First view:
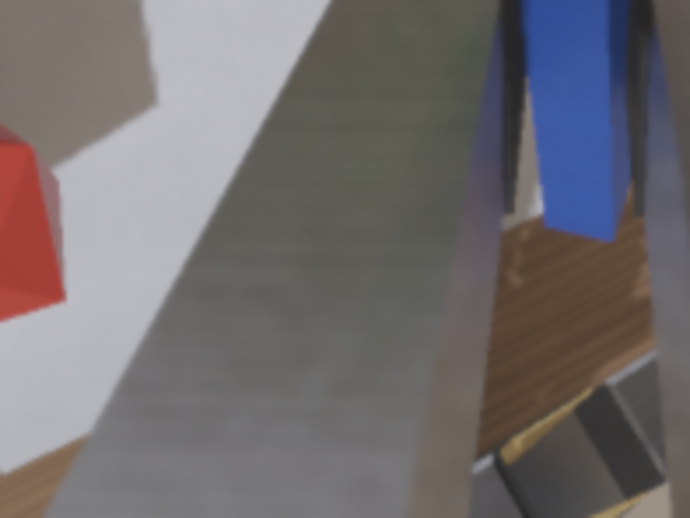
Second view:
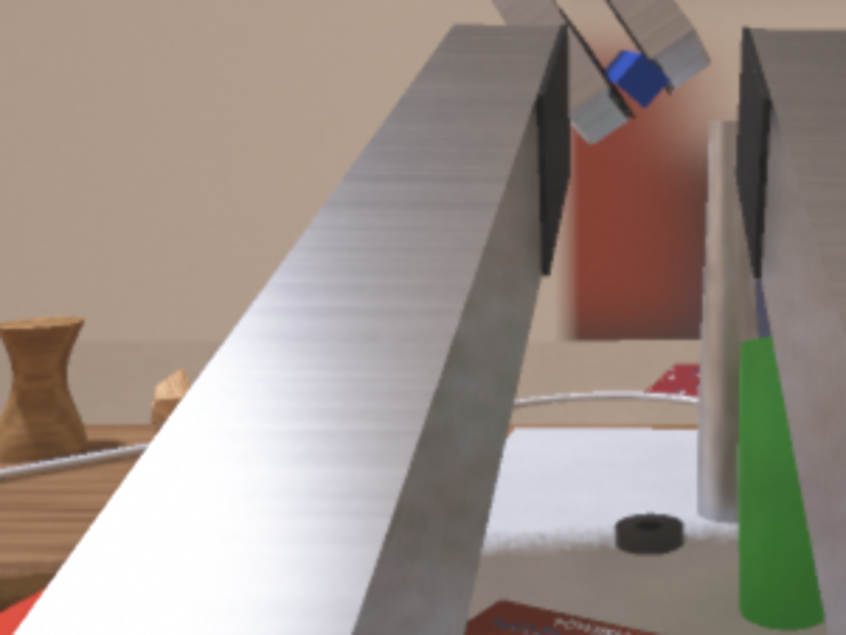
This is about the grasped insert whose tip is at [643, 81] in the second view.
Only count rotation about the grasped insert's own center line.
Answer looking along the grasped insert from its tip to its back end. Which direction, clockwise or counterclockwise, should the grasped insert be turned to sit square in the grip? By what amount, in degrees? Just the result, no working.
clockwise, 15.1°
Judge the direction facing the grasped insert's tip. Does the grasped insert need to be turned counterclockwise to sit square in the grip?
no
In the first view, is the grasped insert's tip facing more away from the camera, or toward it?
away
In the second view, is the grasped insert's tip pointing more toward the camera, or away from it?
toward
